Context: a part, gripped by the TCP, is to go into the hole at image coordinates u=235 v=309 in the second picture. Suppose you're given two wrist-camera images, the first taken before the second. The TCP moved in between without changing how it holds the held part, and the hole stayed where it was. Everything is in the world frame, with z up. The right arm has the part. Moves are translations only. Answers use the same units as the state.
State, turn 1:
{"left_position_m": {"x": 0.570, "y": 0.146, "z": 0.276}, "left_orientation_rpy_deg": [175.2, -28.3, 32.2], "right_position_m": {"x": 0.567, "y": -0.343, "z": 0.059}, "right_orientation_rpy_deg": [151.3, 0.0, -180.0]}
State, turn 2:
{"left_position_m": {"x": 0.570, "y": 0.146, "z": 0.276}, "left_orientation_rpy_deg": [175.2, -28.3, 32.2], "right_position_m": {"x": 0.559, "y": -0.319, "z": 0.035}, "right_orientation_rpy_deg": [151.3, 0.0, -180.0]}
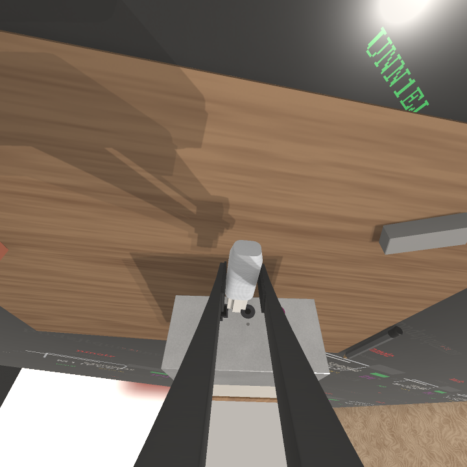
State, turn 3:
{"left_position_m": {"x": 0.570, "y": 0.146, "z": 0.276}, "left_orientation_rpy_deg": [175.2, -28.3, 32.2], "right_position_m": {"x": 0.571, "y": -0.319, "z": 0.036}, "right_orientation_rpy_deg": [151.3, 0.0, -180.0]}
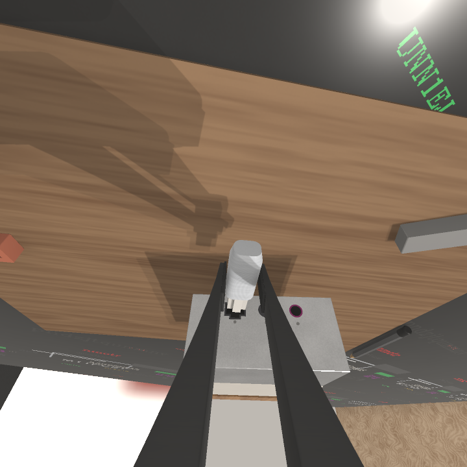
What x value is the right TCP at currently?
0.571
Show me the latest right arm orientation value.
[151.3, 0.0, -180.0]
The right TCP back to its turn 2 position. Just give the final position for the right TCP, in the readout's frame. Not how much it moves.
{"x": 0.559, "y": -0.319, "z": 0.035}
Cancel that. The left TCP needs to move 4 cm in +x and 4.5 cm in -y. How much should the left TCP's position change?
{"x": 0.040, "y": -0.045, "z": 0.000}
